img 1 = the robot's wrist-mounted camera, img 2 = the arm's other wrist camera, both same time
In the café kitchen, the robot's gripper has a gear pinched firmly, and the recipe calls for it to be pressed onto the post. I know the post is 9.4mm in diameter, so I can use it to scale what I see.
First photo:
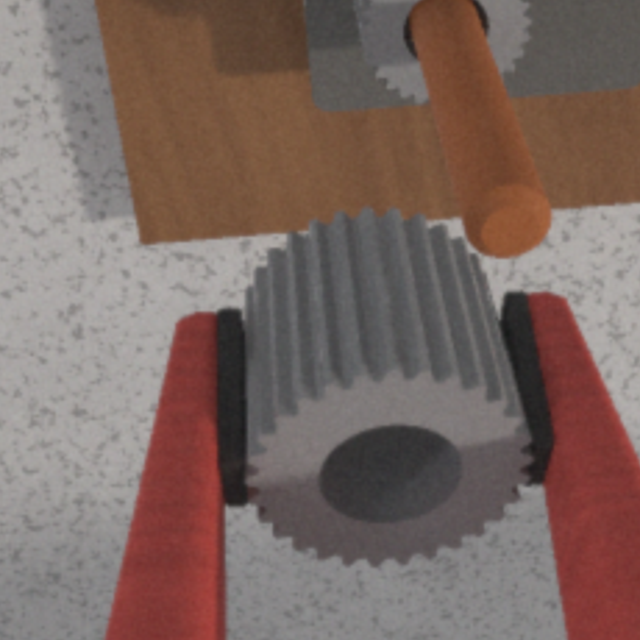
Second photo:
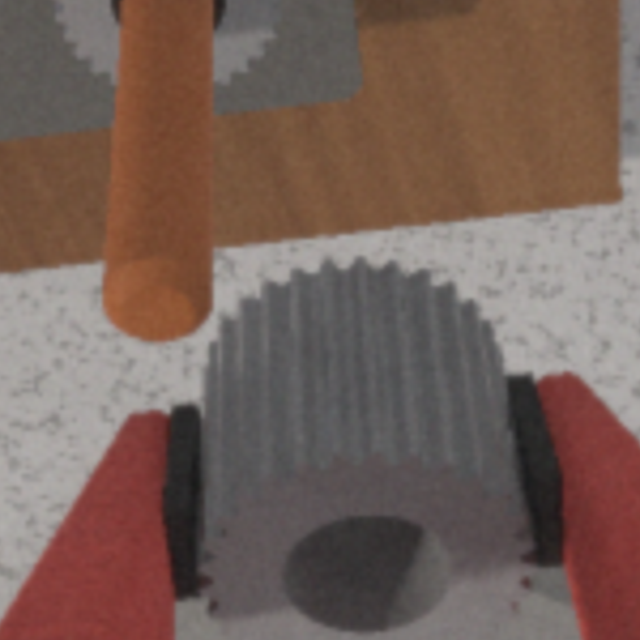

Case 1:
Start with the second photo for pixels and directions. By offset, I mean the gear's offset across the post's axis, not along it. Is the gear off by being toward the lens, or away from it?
Toward the lens, 2 mm.
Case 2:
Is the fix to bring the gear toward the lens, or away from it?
Away from the lens, 2 mm.
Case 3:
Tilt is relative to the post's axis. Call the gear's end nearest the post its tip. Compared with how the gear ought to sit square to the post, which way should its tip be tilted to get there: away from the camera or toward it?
Toward it
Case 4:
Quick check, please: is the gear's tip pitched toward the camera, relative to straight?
No
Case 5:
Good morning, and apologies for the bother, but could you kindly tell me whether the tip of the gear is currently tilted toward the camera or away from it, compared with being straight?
Away
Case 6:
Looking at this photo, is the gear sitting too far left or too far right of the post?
It's sitting too far right.
